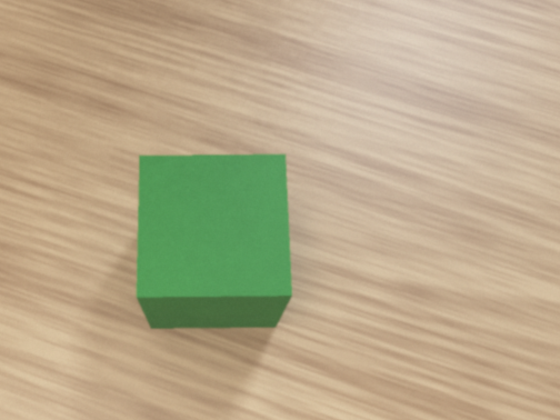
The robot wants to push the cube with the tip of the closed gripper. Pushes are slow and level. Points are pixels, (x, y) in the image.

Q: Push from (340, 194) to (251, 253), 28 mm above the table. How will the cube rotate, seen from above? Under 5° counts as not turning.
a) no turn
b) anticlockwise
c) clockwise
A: c
